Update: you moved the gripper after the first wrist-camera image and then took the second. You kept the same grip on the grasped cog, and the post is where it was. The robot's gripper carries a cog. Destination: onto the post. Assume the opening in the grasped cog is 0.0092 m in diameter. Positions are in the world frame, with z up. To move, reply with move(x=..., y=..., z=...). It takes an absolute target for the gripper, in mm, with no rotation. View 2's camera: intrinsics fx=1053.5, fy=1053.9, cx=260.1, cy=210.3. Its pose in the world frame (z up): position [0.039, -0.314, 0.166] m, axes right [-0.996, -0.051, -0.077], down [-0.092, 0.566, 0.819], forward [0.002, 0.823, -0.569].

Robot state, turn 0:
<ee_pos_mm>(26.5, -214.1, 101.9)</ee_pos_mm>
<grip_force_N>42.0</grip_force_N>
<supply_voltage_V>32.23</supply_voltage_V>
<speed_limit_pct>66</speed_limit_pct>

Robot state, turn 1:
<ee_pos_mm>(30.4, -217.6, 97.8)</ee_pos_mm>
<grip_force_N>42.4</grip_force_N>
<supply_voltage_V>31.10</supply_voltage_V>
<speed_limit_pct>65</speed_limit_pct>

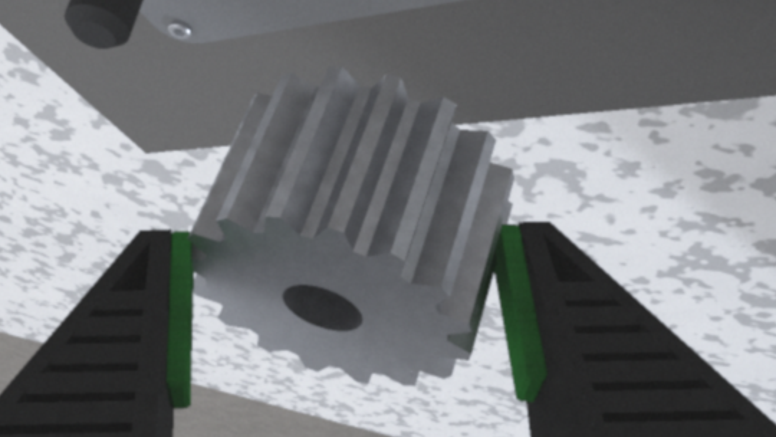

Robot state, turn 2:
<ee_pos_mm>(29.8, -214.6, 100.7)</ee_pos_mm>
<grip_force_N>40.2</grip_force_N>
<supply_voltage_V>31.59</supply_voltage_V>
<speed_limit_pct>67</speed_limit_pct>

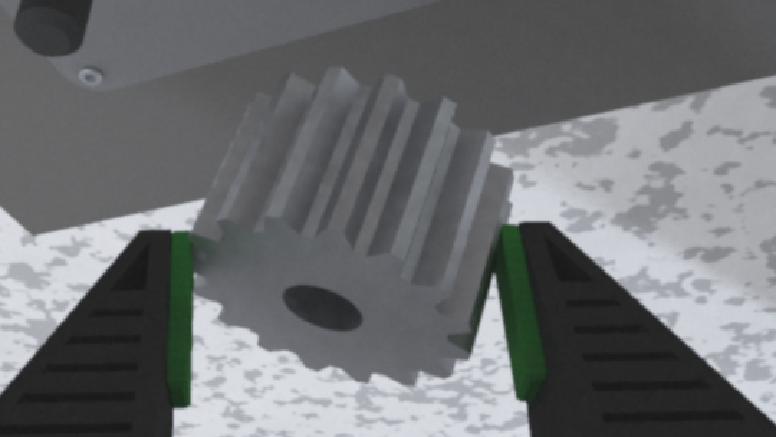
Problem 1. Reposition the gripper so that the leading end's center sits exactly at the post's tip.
move(x=72.0, y=-215.2, z=86.2)
